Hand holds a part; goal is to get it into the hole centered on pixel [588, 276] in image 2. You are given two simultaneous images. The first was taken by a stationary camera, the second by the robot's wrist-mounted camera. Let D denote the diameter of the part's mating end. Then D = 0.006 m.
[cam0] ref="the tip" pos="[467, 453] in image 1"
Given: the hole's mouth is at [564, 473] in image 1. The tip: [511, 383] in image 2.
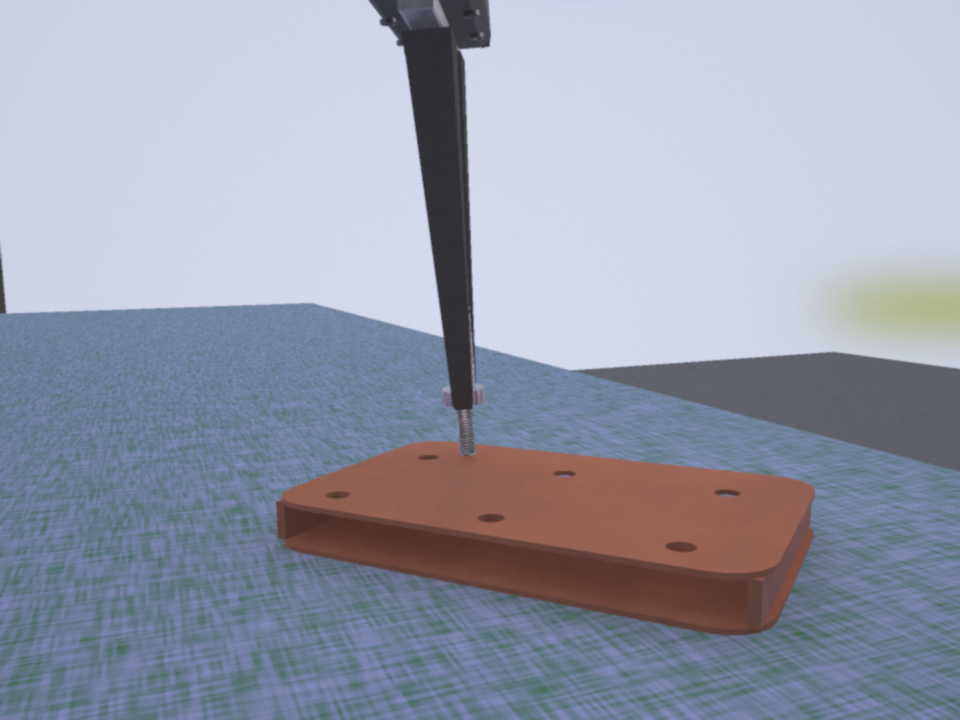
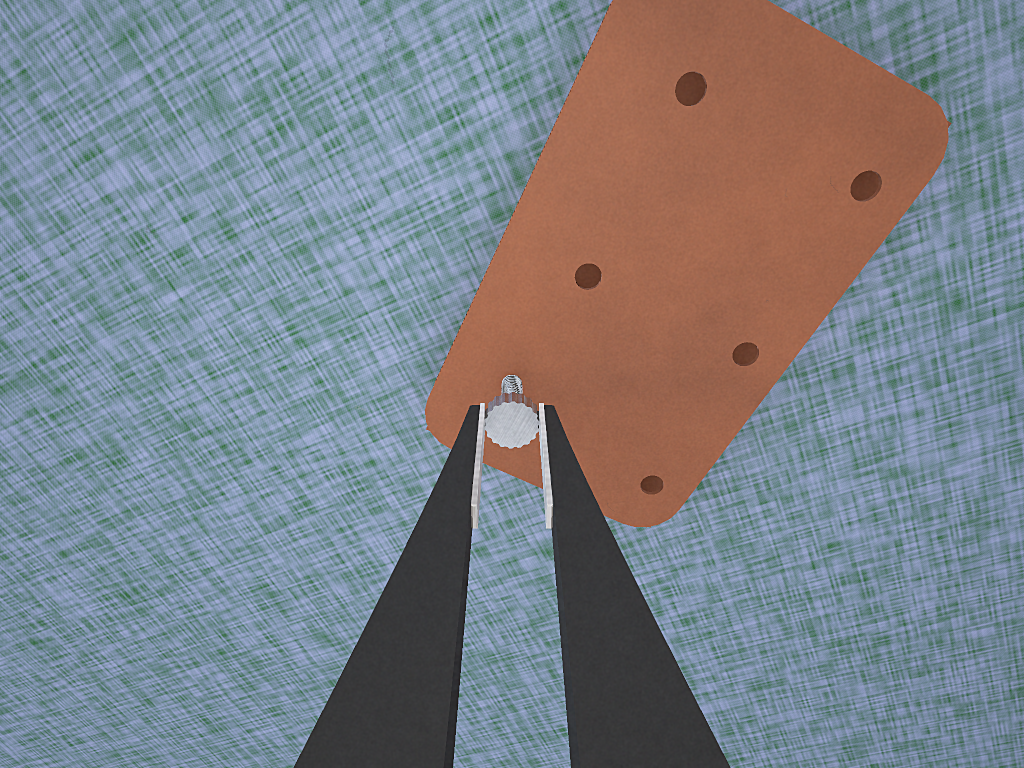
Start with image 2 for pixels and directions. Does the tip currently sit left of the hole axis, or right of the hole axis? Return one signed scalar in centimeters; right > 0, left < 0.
-2.07
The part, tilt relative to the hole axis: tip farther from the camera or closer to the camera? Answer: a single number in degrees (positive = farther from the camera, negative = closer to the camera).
-3
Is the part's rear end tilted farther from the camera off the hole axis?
yes
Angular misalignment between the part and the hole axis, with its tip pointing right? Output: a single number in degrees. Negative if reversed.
-4
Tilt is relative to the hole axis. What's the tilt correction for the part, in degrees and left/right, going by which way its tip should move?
4° right
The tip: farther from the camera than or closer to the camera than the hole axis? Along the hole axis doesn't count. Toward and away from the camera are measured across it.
farther
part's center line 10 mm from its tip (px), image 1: [465, 425]
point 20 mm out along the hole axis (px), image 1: [564, 410]
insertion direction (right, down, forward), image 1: [0.01, 0.99, 0.13]
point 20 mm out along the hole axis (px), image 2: [592, 298]
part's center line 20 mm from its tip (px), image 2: [511, 419]
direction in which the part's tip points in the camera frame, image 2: [0.00, -0.48, 0.88]
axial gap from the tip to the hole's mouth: 0.16 cm
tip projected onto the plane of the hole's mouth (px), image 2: [512, 380]
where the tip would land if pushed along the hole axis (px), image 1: [467, 458]
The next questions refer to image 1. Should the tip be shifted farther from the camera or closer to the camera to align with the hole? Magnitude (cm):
closer, 2.08 cm
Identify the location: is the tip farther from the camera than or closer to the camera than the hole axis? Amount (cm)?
farther, 2.08 cm
